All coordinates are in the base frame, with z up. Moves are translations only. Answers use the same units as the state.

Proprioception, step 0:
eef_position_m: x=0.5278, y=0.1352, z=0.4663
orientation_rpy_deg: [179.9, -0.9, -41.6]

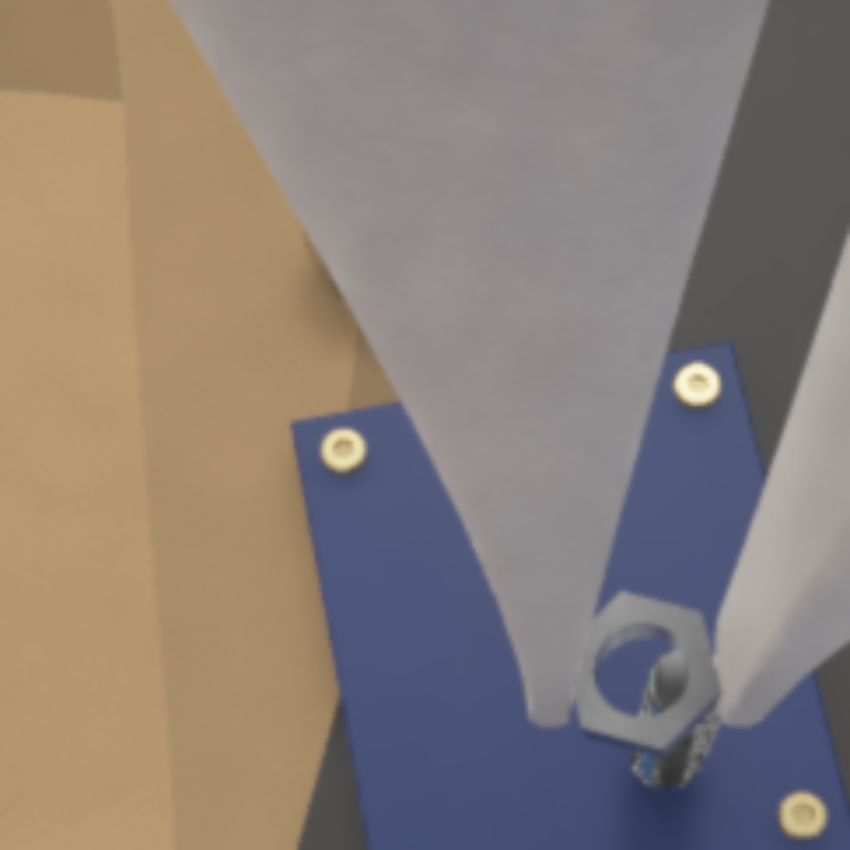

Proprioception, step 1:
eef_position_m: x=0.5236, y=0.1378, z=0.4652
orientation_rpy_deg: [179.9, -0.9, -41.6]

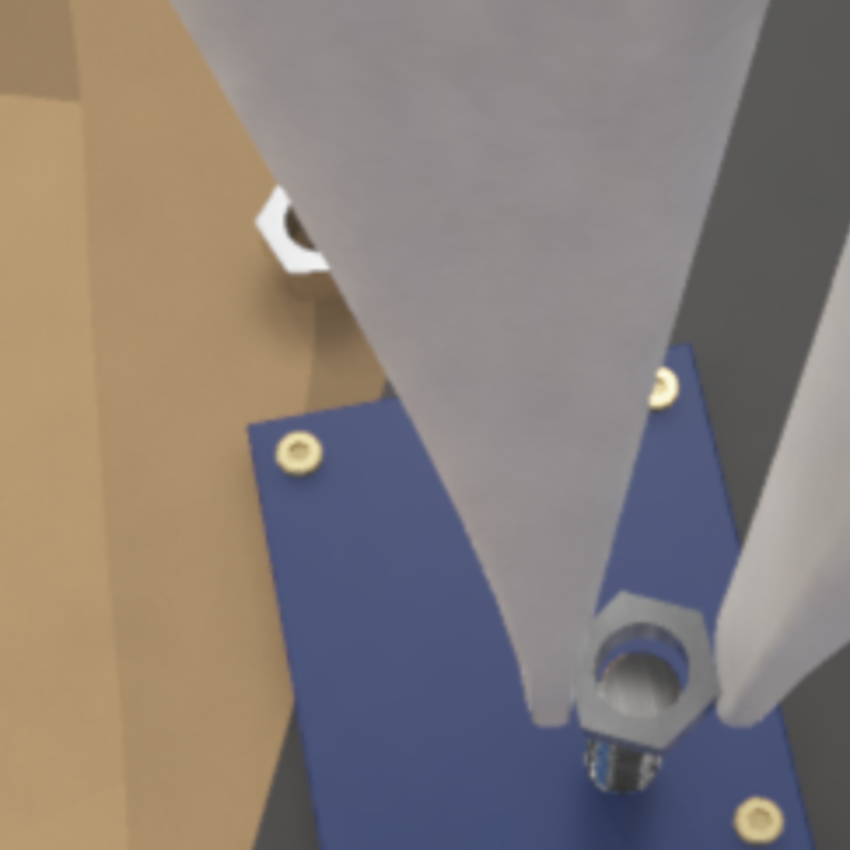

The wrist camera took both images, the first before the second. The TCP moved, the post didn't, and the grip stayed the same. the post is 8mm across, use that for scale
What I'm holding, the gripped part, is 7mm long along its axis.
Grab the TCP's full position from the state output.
x=0.5236, y=0.1378, z=0.4652
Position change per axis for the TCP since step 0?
x=-0.0042, y=0.0026, z=-0.0011
